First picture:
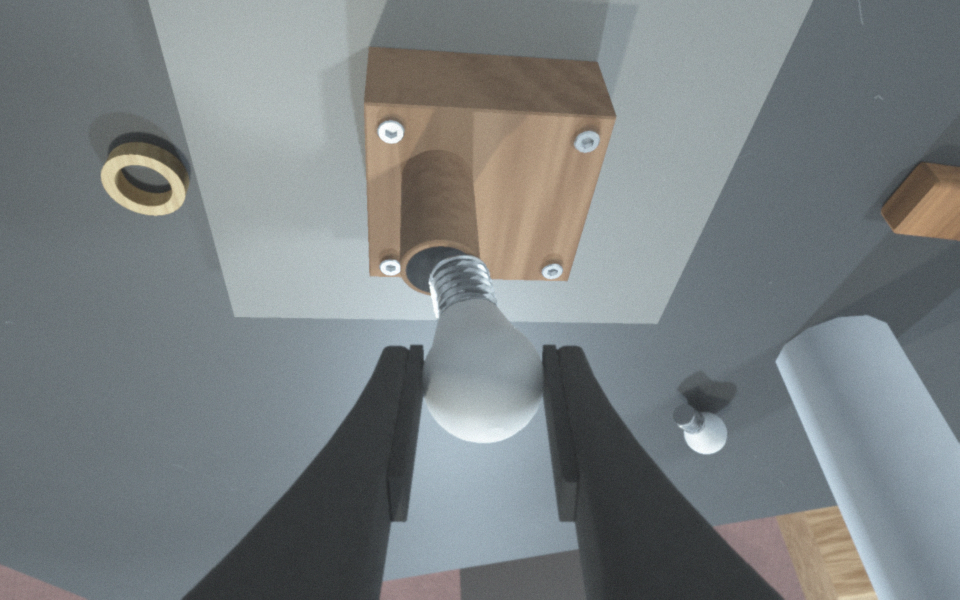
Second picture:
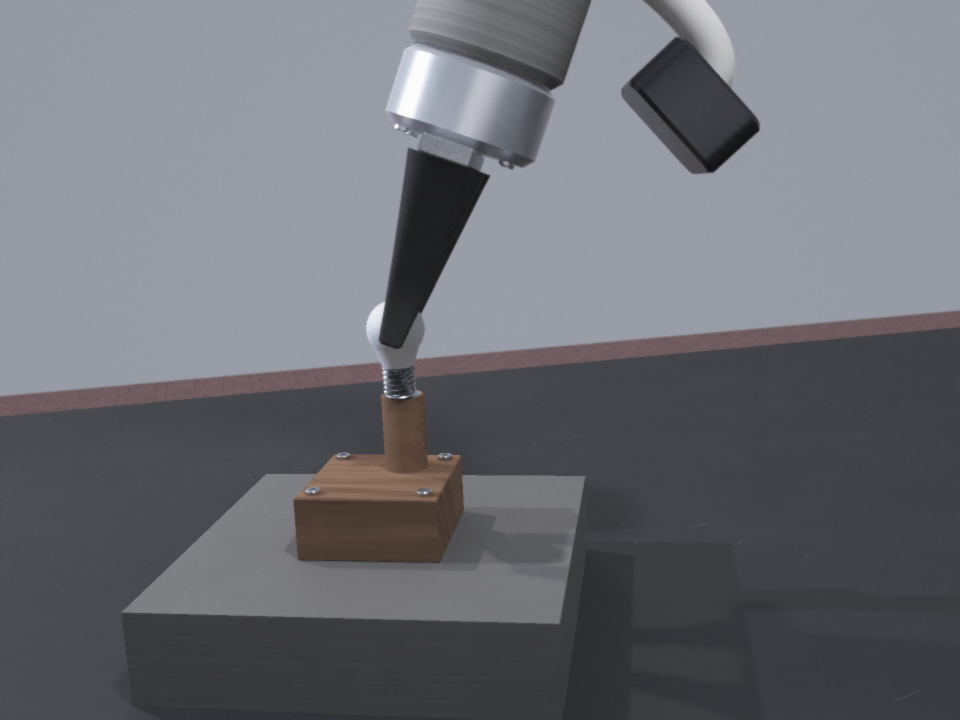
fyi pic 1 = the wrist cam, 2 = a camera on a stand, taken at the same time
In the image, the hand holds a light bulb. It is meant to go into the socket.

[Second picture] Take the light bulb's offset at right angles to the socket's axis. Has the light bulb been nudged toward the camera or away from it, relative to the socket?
Toward it
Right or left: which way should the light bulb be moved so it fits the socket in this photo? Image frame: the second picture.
right
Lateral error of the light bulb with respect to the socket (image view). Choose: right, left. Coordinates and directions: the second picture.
Left
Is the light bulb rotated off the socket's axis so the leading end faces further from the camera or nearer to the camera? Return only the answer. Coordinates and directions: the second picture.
further
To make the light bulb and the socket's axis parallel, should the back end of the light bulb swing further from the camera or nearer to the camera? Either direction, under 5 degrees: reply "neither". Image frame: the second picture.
further
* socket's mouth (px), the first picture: (440, 270)
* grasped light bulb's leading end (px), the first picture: (458, 274)
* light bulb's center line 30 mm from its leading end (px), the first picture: (488, 403)
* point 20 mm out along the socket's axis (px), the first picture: (443, 353)
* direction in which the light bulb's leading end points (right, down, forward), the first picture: [-0.19, -0.74, 0.64]
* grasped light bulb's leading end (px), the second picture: (400, 394)
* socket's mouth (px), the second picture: (402, 393)
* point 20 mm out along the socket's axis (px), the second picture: (399, 341)
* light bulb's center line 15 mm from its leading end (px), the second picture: (397, 355)
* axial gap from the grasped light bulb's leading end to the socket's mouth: 0.8 mm
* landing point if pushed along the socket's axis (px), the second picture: (400, 396)
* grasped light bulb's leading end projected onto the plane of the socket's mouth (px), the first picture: (458, 271)
